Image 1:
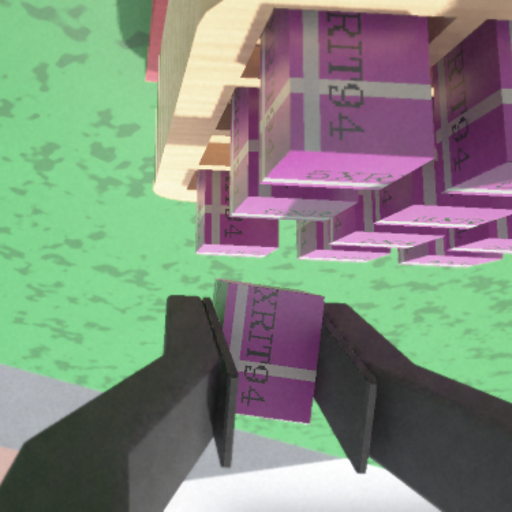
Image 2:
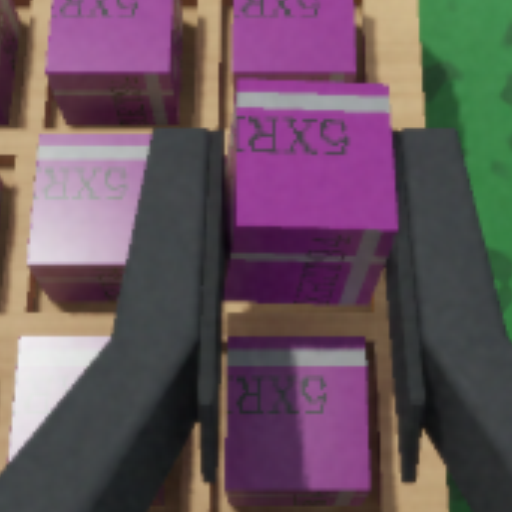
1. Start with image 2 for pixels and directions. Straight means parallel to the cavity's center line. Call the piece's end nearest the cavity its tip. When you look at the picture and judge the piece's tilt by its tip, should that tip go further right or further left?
The tip should go further right.

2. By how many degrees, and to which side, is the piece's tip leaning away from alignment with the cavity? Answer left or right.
5 degrees, left

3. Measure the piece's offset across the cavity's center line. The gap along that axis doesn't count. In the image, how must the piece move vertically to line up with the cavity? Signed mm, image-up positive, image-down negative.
+6.9 mm

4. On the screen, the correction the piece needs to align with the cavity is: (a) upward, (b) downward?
(a) upward

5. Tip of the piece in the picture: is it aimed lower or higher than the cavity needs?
lower

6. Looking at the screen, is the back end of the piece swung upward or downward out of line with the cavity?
upward
